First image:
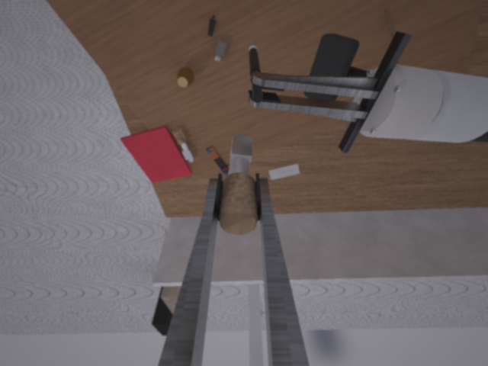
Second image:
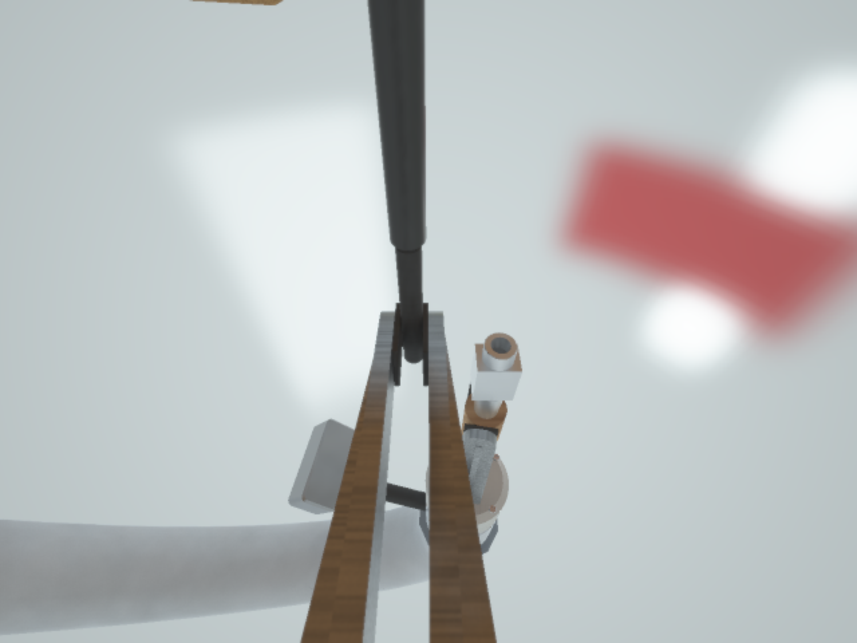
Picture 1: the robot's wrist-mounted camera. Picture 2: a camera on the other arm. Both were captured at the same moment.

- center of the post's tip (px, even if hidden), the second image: [413, 357]
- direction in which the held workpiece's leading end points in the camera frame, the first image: [0.01, -0.67, 0.75]
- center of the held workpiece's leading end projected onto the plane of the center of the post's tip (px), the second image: [501, 341]
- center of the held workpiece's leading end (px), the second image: [500, 345]
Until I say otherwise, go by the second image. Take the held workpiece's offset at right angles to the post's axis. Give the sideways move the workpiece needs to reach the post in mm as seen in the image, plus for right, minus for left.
-31.5 mm
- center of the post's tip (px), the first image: [257, 98]
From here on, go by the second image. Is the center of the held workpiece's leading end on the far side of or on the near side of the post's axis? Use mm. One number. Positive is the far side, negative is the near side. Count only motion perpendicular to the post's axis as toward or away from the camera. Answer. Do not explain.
+11.2
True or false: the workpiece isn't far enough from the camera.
False
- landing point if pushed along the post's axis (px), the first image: [240, 138]
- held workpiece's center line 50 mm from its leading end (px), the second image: [486, 407]
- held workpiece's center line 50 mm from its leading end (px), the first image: [239, 184]
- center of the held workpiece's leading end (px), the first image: [240, 140]
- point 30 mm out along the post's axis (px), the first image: [259, 119]
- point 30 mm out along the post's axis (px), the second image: [415, 397]
